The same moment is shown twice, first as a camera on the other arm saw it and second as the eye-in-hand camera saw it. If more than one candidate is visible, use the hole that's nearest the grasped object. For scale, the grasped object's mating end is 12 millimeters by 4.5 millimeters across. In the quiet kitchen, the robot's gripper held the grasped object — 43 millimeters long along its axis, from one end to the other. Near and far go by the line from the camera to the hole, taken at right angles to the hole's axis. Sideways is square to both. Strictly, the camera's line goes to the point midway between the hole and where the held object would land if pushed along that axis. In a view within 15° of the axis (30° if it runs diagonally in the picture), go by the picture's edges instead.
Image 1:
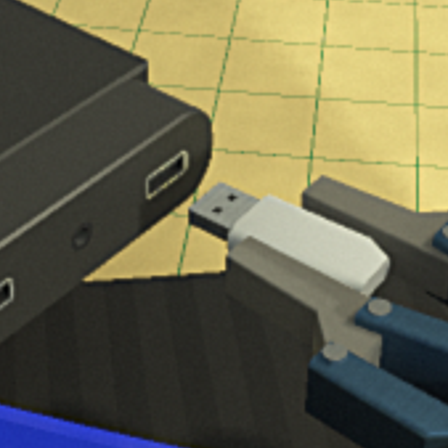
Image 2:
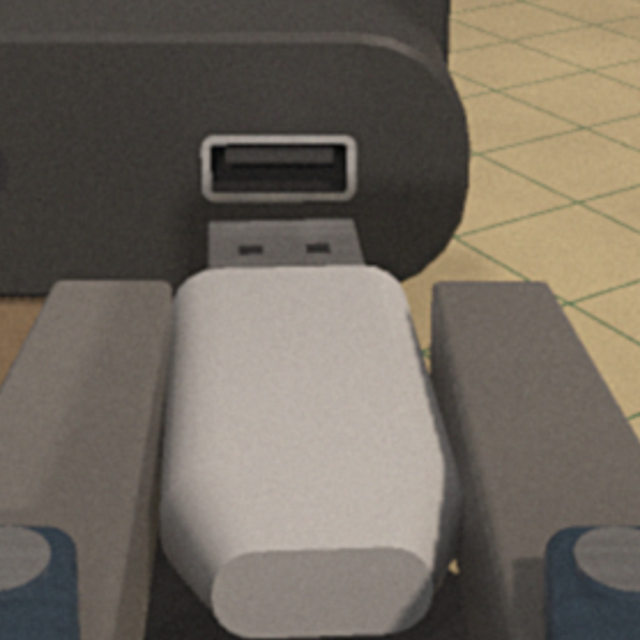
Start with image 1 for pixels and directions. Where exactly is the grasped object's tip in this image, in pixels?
(203, 202)
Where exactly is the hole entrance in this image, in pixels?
(166, 174)
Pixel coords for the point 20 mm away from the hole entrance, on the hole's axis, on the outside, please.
(238, 210)
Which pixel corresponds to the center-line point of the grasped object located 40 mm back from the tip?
(361, 273)
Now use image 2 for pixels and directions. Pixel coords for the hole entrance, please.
(278, 168)
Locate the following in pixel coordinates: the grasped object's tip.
(280, 244)
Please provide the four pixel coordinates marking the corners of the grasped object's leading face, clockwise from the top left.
(207, 221), (353, 218), (352, 268), (208, 271)
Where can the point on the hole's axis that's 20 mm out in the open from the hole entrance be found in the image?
(281, 266)
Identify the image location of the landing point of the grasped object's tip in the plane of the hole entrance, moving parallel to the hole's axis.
(279, 195)
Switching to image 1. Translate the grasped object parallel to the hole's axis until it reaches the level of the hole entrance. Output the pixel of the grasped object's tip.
(166, 183)
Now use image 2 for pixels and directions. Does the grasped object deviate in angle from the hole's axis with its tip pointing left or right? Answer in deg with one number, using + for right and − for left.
-2
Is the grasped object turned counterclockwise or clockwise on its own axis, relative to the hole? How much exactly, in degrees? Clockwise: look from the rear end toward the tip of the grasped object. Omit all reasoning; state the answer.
0 deg
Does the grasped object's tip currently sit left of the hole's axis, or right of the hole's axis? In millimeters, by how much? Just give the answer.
0.0 mm
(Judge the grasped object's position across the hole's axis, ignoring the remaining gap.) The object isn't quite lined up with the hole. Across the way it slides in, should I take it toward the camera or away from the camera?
toward
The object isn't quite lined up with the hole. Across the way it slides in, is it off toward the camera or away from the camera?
away
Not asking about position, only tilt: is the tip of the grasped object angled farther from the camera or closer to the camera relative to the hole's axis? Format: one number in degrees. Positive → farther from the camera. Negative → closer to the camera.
0
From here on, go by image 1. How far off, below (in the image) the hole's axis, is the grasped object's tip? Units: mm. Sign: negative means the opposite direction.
1.8
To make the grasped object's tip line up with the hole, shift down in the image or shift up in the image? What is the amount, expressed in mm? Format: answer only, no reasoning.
up, 1.8 mm
